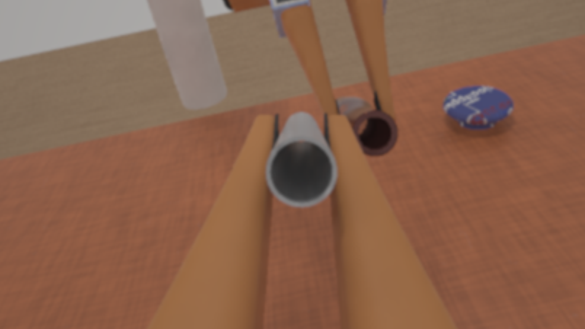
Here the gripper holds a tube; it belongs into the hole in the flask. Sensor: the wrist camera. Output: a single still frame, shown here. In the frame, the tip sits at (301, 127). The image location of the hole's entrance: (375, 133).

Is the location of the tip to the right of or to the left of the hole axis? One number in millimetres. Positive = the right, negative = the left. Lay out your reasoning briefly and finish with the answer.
Tip at (301, 127), hole at (375, 133)
Gap along the axis ≈ 5.1 mm
Pushed straight in, it lands at (301, 126)
Its miss has a component of 73.8 px to the left
Scale that way ≈ 2.9 px/mm
Offset = 73.8 / 2.9 = 25.4 mm
=> -25.4
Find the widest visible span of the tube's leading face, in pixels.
31
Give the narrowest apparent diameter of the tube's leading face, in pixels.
31
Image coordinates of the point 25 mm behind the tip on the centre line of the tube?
(301, 135)
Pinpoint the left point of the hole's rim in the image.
(358, 133)
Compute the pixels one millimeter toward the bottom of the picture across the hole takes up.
2.9
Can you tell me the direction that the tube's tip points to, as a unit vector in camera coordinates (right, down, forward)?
[0.00, -0.03, 1.00]
